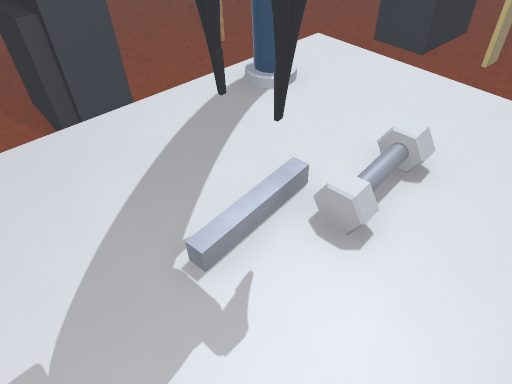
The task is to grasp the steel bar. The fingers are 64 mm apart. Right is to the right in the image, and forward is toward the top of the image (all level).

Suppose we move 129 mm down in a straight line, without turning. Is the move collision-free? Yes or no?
Yes
